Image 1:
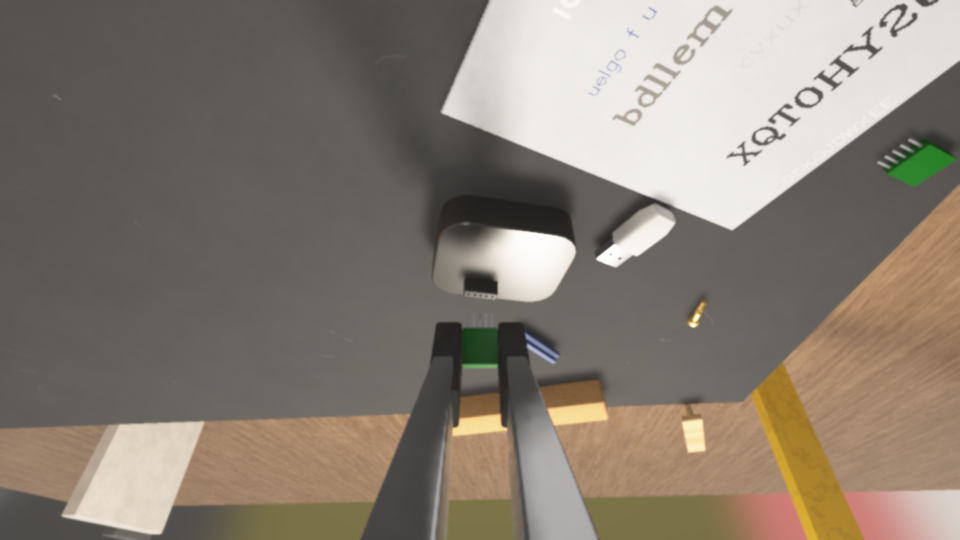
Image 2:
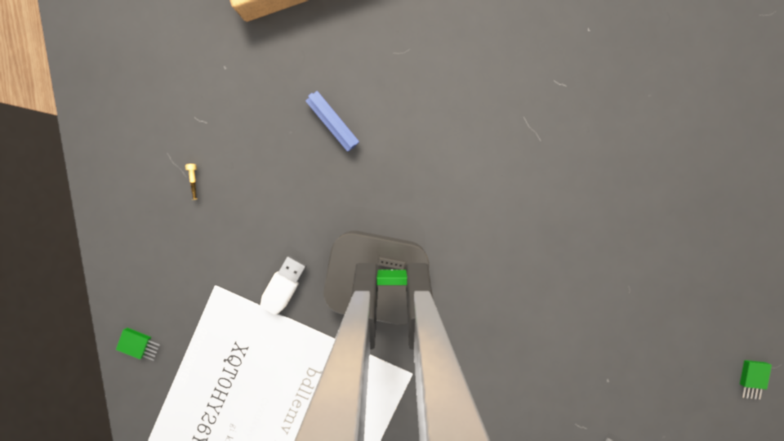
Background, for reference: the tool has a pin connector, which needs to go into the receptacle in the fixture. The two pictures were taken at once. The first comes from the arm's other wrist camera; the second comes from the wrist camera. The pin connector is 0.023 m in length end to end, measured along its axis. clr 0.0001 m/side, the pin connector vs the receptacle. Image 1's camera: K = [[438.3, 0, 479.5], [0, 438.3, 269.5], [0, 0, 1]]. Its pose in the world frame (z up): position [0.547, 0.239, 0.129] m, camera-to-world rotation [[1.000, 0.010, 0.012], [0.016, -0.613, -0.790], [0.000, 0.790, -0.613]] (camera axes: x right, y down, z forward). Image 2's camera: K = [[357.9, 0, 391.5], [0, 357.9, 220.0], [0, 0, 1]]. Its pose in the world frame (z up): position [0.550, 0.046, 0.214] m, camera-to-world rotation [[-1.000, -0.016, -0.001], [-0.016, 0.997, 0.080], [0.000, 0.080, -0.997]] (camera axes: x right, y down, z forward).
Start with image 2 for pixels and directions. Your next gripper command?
Twist the pin connector 11 degrees clockwise, as seen from its back end. Move the pin connector 1.2 mm toward the top of the picture. Then push it straight in.
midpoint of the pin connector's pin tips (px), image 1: x=479, y=314
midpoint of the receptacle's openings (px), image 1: x=480, y=295
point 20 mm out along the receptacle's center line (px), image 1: x=480, y=336
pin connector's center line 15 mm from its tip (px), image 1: x=479, y=347
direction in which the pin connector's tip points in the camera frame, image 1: [0.00, -0.79, 0.61]
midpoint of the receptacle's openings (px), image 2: x=391, y=264
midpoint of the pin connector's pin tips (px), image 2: x=392, y=270
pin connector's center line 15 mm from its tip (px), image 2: x=392, y=277
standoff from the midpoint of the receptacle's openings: 10.1 mm
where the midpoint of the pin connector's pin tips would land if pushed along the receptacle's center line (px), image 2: x=392, y=266
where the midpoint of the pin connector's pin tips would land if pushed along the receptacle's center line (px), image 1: x=479, y=293
